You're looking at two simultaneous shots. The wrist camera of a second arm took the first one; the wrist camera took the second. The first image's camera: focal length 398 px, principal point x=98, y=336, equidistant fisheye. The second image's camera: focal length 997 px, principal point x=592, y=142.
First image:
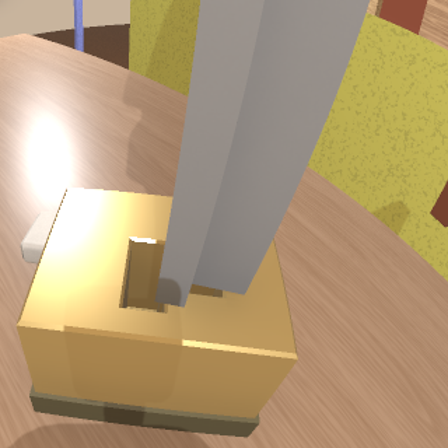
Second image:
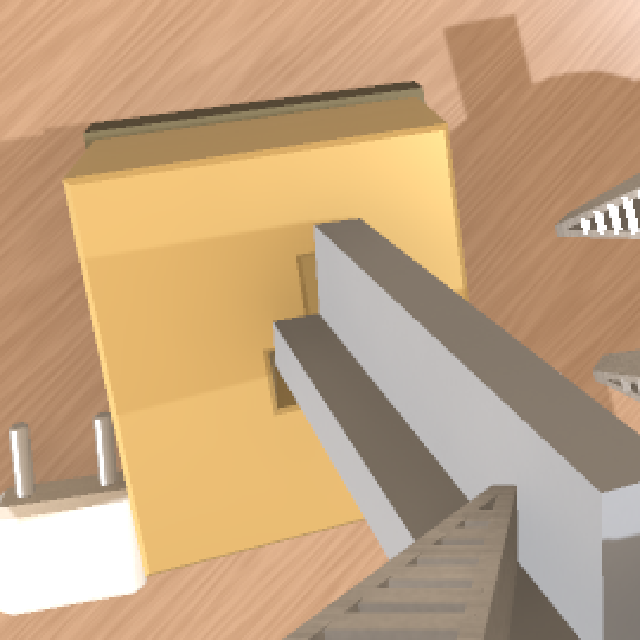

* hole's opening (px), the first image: x=175, y=275
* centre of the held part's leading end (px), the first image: x=203, y=274
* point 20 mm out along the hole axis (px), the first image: x=184, y=229
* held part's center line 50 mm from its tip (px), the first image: x=240, y=155
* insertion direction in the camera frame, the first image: [0.01, 0.59, 0.81]
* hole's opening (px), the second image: x=344, y=324
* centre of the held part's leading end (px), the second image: x=341, y=287
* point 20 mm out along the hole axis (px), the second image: x=353, y=359
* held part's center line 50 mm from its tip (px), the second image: x=415, y=366
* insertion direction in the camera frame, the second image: [-0.32, -0.18, 0.93]
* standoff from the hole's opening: 2.4 mm
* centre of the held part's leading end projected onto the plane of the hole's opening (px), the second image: x=340, y=283
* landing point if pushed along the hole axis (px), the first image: x=202, y=279
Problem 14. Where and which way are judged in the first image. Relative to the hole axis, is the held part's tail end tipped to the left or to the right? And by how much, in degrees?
right, 2 deg
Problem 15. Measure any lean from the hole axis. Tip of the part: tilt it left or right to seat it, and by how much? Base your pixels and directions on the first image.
Right by 2°
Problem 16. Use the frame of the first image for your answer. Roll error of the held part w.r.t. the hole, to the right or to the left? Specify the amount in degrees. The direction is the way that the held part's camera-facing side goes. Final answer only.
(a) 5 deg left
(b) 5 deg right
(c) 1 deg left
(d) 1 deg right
a
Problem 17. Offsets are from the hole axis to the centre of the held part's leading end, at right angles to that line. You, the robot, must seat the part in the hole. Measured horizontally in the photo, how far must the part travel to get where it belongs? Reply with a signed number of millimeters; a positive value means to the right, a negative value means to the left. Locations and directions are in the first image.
-9.3 mm
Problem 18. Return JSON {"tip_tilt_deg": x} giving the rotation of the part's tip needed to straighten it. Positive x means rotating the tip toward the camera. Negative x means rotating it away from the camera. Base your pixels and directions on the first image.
{"tip_tilt_deg": 9}
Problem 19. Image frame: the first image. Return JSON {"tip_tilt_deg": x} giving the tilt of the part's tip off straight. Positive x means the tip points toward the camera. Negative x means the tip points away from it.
{"tip_tilt_deg": -9}
